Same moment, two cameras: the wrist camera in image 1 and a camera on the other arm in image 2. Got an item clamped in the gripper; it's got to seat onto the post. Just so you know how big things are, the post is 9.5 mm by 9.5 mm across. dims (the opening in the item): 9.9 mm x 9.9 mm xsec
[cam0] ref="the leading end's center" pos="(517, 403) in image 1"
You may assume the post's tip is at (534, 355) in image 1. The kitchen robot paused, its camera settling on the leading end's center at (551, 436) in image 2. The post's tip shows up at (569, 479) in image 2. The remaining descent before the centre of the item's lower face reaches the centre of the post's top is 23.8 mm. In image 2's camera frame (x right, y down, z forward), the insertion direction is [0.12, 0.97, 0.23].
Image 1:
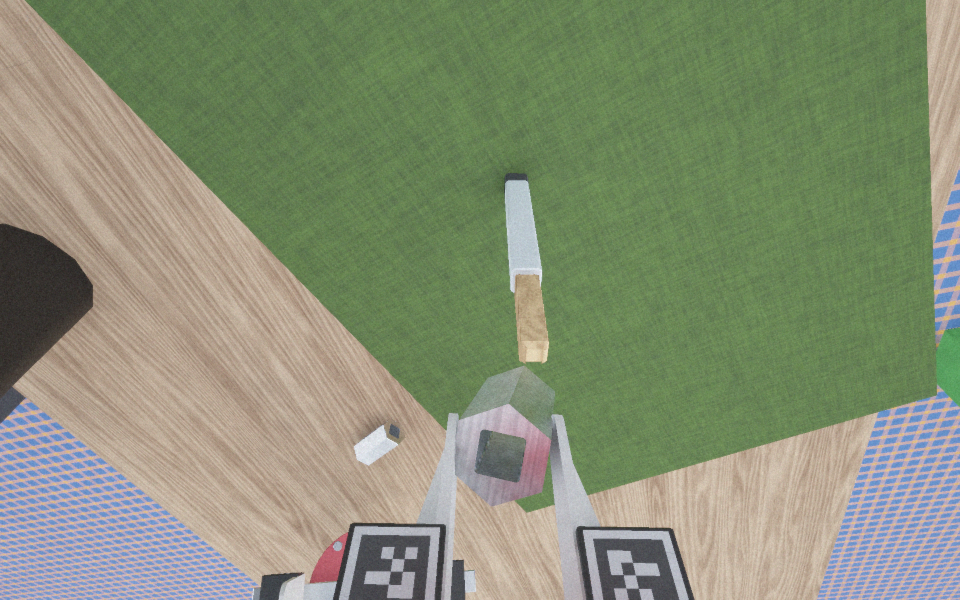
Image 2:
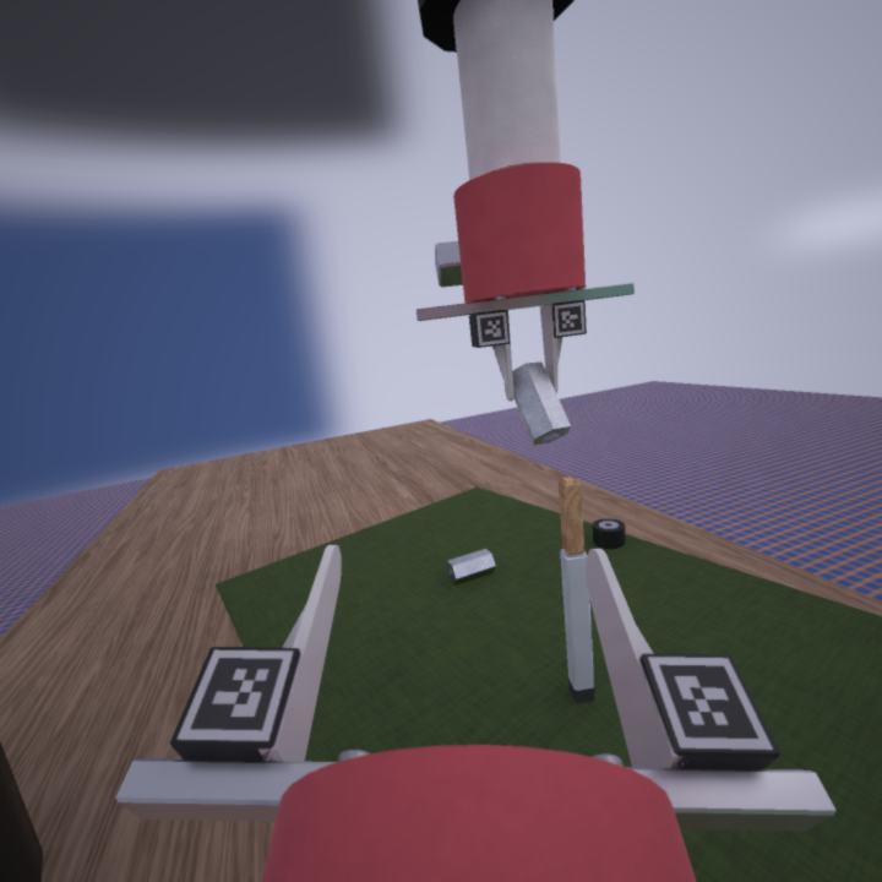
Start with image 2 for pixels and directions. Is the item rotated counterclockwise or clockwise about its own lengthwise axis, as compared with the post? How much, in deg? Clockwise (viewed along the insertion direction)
6 deg clockwise
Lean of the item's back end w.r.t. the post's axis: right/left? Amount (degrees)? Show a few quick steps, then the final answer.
Leading end at (551, 436)
30 mm back along its center line: (530, 387)
If it were straight, that would be at (548, 379)
The difference has a component of 18.6 px left
At about 1.93 px/mm, that's 18.6 / 1.93 = 9.6 mm
Its back end leans asin(9.6 / 30) = 19° that way, so its leading end points right
Answer: 19 deg left
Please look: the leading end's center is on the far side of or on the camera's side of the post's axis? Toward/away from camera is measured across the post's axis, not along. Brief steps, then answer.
Image 2: leading end at (551, 436), post at (569, 479)
Image 1: leading end at (517, 403), post at (534, 355)
Let g be the gap along the axis, d the offset away from image 2's camera, and s the offset to the right in image 2
s ≈ -7.6 mm
In image 2 it looks 22.8 mm out along the axis: 0.94 g + 0.33 d + 0.01 s = 22.8
In image 1 it looks 13.3 mm out along the axis: 0.7 g - 0.64 d + 0.32 s = 13.3
Solving: g = 23.8 mm, d = 1.5 mm
Answer: Far side
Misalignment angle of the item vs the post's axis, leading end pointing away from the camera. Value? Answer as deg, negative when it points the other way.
-29
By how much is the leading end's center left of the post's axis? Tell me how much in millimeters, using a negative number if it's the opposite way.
+7.6
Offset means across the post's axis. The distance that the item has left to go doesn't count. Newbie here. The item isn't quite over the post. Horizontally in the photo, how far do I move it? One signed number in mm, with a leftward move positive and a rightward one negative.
-7.6 mm
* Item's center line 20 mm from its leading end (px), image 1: (510, 425)
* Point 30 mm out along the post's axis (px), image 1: (542, 428)
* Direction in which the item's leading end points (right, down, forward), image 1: [0.17, -0.07, 0.98]
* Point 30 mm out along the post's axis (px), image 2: (566, 424)
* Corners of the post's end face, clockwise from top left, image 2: (559, 477), (573, 475), (579, 480), (564, 482)
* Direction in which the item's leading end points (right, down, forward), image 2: [0.31, 0.90, -0.32]
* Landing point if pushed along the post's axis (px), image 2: (554, 478)
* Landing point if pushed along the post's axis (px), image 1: (514, 347)
